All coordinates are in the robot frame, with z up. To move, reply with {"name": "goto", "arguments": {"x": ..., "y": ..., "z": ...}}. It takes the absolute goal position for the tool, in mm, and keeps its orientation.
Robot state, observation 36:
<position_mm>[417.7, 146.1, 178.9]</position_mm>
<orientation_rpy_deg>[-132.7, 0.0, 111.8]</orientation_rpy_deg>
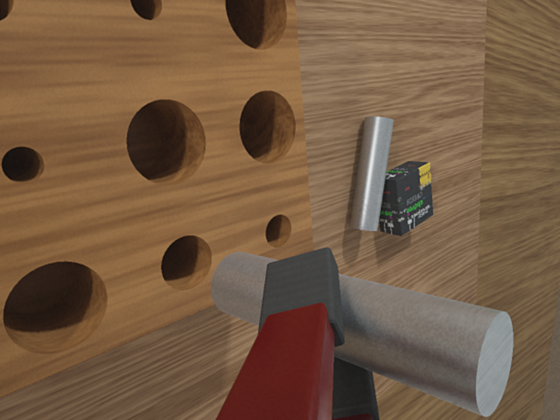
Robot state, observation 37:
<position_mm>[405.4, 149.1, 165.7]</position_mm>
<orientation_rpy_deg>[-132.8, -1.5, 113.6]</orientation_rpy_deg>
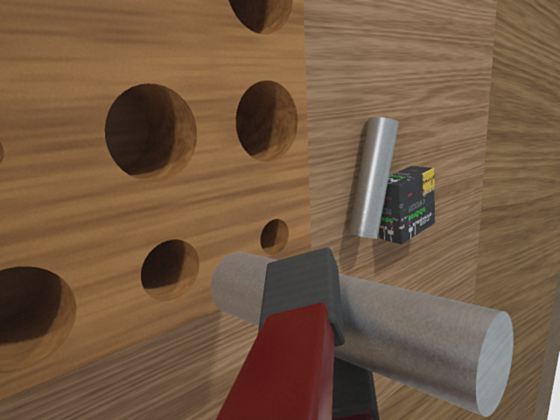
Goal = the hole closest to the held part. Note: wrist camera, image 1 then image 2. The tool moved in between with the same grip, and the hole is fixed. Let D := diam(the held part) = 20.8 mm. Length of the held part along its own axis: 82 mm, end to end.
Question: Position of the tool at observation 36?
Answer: [417.7, 146.1, 178.9]
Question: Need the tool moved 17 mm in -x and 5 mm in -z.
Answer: {"name": "goto", "arguments": {"x": 388.4, "y": 149.1, "z": 160.7}}
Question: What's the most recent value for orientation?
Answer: [-132.8, -1.5, 113.6]
